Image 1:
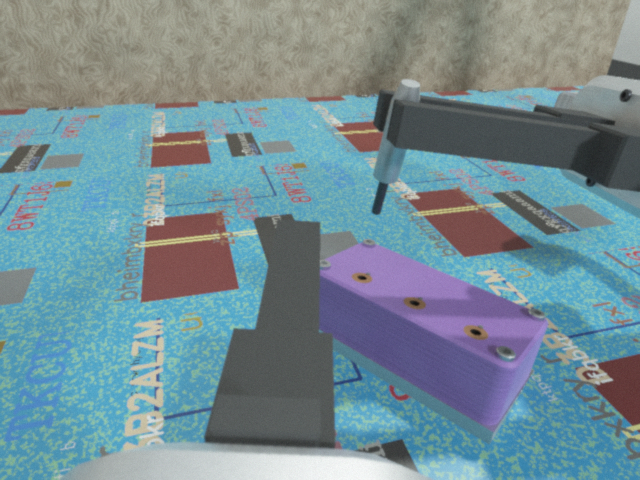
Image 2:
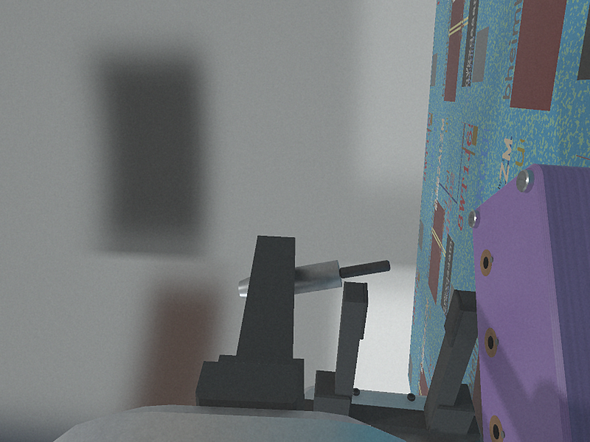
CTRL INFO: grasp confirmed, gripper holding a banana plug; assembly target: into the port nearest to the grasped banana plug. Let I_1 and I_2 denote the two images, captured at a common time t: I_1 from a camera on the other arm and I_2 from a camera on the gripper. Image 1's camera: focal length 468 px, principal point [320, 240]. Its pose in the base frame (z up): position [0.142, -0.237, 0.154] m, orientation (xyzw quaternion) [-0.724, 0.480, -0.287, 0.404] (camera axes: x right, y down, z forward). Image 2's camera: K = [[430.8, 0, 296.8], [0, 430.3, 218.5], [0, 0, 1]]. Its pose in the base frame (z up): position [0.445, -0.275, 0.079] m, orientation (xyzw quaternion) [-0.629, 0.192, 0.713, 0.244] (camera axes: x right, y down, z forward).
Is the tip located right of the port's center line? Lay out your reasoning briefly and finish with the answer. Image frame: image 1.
Tip at [375, 212], port at [362, 277]
Gap along the axis ≈ 33.0 mm
Pushed straight in, it lands at [363, 282]
Its miss has a component of 2.5 px right
Scale that way ≈ 2.26 px/mm
Offset = 2.5 / 2.26 = 1.1 mm
Answer: Yes

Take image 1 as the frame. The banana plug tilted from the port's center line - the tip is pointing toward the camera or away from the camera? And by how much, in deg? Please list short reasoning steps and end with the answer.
If it were straight, the banana plug would be seen about 69° from end-on
It's seen about 54° from end-on
Its rear end leans 69 - 54 = 15° toward the camera, so its tip points away from the camera
Answer: Away, 15°

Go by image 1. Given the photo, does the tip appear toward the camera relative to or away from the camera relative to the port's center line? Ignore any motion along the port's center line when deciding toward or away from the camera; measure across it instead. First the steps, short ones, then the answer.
Image 1: tip at [375, 212], port at [362, 277]
Image 2: tip at [389, 265], port at [485, 262]
Let g be the gap along the axis, d the offset away from image 1's camera, and s the offset to the right in image 1
s ≈ 1.1 mm
In image 1 it looks 27.2 mm out along the axis: 0.88 g + 0.48 d = 27.2
In image 2 it looks 31.1 mm out along the axis: 0.92 g - 0.28 d - 0.27 s = 31.1
Solving: g = 33.0 mm, d = -3.8 mm
Answer: Toward
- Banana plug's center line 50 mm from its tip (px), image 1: [406, 98]
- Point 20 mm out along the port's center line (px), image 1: [368, 237]
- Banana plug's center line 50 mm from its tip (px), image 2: [254, 287]
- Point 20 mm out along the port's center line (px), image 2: [428, 258]
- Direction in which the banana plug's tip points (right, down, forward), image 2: [0.97, -0.18, -0.14]
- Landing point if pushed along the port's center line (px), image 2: [483, 272]
